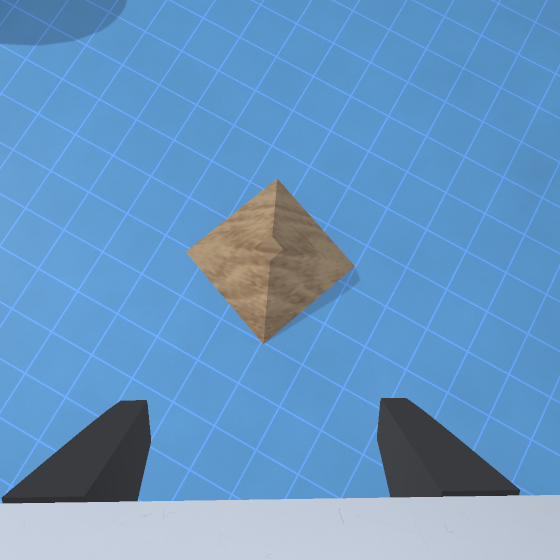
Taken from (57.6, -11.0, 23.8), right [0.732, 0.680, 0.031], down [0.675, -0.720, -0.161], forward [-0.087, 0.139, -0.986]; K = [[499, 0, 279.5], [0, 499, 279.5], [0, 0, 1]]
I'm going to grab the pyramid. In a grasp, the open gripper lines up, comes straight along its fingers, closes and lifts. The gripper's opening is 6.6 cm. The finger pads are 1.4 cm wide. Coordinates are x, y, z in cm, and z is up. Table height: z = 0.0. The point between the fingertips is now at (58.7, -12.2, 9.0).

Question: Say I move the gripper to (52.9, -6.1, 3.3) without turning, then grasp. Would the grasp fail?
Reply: Yes
